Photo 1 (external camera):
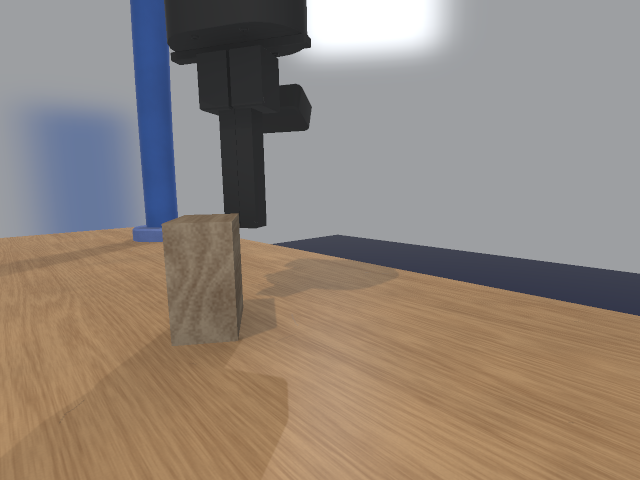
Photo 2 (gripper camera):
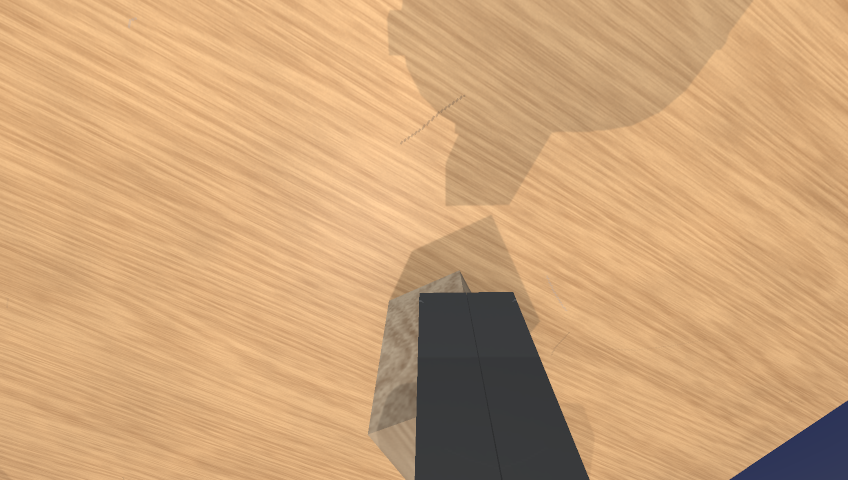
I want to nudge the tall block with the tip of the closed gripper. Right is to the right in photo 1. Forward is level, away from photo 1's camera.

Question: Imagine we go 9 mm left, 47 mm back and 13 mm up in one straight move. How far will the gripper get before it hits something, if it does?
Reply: About 9 mm
